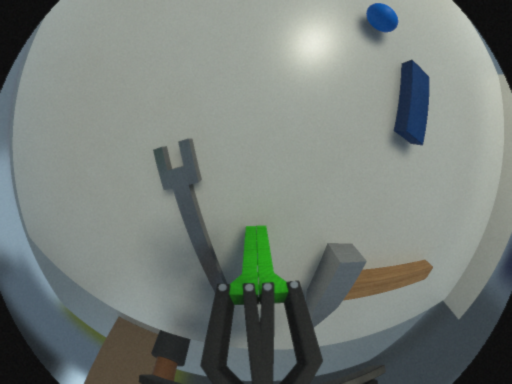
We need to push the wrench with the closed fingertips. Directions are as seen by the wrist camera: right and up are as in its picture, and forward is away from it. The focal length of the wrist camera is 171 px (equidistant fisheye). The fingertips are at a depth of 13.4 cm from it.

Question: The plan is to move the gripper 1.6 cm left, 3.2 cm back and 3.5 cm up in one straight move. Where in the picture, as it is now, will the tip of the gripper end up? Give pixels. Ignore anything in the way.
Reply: (229, 191)

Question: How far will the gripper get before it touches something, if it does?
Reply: All the way

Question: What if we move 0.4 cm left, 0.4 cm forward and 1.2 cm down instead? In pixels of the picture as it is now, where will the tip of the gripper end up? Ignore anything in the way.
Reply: (252, 248)

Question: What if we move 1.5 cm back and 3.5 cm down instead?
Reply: (256, 282)

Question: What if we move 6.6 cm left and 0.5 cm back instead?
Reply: (176, 233)

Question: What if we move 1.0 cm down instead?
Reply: (256, 246)
